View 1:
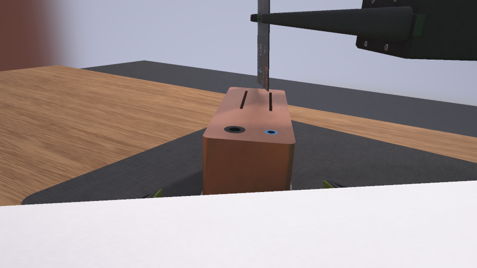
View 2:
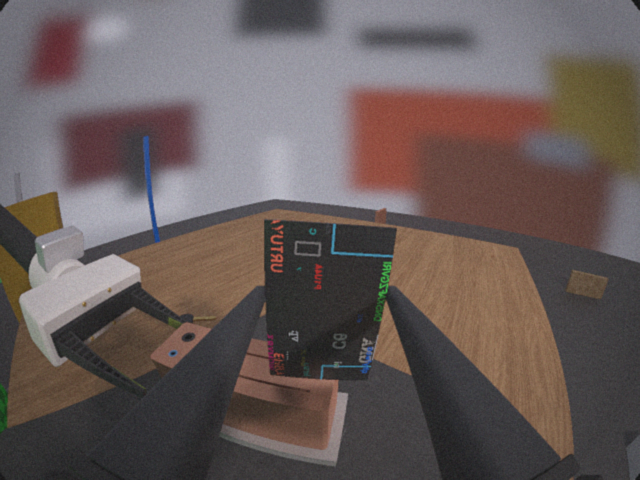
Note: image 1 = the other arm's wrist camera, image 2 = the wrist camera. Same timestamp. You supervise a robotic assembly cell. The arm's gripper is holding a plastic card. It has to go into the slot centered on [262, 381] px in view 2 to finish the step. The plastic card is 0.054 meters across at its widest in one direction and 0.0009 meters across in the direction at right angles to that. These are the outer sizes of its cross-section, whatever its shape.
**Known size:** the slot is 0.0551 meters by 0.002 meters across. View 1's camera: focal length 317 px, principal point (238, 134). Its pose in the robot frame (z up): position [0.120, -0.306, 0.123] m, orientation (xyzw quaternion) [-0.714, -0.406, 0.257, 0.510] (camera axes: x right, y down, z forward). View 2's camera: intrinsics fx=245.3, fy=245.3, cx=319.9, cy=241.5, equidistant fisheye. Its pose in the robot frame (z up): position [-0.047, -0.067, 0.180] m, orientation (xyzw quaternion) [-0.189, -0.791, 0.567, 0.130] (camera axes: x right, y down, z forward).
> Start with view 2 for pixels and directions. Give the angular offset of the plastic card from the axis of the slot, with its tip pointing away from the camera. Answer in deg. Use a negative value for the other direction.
-2
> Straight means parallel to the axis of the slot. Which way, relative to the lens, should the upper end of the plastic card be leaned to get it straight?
Toward the lens
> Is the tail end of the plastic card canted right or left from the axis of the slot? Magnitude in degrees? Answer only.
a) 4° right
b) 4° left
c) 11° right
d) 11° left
a
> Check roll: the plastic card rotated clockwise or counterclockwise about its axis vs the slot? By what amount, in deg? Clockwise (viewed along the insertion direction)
10° counterclockwise
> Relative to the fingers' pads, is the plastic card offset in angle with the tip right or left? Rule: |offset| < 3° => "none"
left
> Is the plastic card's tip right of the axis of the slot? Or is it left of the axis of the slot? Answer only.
right
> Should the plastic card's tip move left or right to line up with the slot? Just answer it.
left
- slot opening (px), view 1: (270, 100)
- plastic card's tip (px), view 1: (262, 86)
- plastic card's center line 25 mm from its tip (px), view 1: (262, 55)
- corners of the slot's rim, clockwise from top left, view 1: (269, 92), (271, 92), (272, 110), (269, 110)
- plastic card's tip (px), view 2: (318, 379)
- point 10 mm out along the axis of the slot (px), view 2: (259, 370)
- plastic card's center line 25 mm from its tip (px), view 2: (321, 345)
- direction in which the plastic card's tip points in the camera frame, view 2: [-0.06, 0.96, 0.27]
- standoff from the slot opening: 3.8 mm
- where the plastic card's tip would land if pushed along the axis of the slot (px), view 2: (318, 383)
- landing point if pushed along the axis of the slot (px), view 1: (262, 90)
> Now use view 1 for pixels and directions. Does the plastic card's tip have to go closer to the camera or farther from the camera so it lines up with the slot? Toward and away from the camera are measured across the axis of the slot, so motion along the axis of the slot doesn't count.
closer
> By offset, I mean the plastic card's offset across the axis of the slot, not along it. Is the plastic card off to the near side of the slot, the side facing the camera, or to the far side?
far
